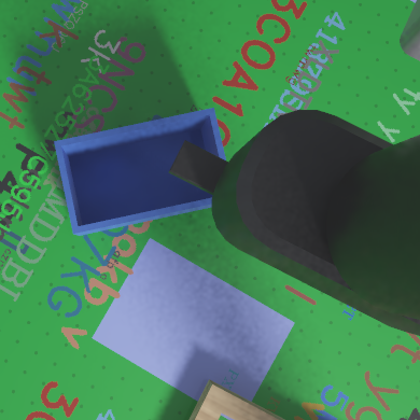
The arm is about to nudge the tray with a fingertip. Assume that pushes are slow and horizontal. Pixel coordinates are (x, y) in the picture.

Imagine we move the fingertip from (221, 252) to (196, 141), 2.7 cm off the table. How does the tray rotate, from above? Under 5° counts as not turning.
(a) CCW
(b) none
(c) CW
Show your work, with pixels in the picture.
In the picture, it goes mostly up.
The center of mass is at (143, 175).
The push's line passes right of the center of mass.
Pushing up, right of the center of mass, turns it counterclockwise.
Answer: a
